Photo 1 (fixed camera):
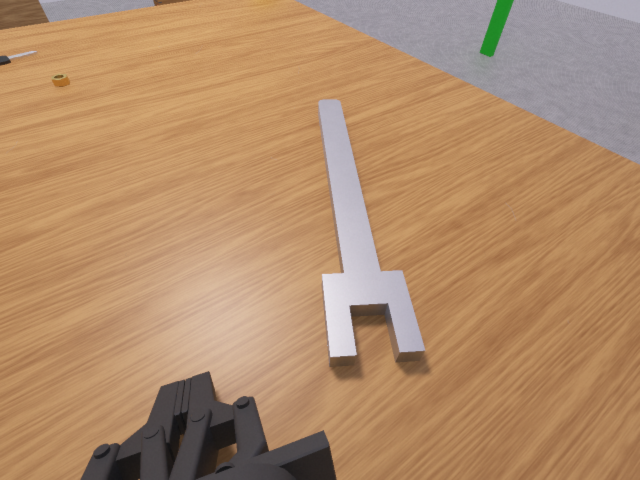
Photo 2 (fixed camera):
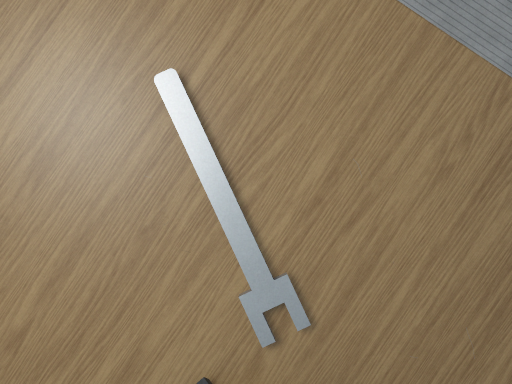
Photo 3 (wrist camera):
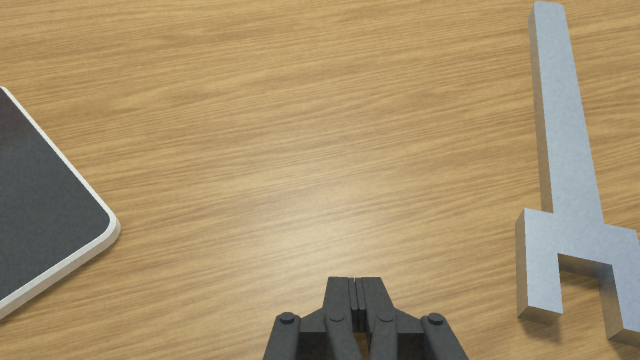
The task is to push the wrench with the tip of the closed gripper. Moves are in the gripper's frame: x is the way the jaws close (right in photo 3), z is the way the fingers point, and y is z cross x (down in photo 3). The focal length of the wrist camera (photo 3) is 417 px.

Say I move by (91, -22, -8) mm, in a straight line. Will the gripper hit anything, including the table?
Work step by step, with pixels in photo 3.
Path of the gripper's tip: (354, 288) to (618, 244)
Height above the table: 5 mm to 27 mm
Nothing is in the way.
Answer: No.
